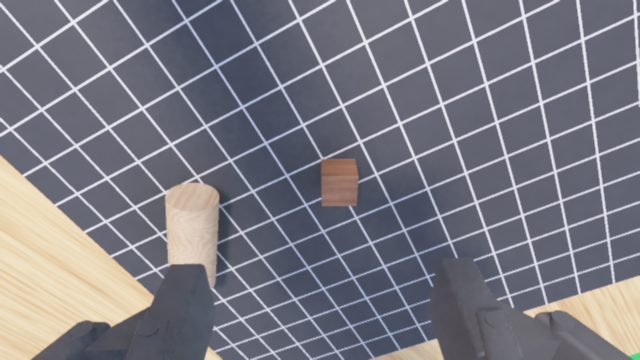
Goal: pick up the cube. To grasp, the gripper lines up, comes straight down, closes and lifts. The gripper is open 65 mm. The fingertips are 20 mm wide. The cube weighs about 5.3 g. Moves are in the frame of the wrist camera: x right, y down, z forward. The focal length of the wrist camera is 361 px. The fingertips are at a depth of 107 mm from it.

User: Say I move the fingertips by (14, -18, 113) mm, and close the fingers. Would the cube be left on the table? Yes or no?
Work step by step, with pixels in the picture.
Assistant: Open fingertips: (290, 204) and (397, 202)
Their height above the table: 17 mm
Way in: clear.
The fingers overlap it by 4 mm from their tips.
Width at the pads: 20 mm
Once gripped, the pads press on it head-on.
Weight: about 5.3 g
Center of mass: (338, 182), 7 mm horizontally from the middle of where it's gripped
The pads can hold that.
Answer: No

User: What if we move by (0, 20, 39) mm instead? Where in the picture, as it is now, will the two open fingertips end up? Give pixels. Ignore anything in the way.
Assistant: (240, 311) and (401, 307)

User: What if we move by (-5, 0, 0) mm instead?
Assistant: (195, 291) and (415, 286)
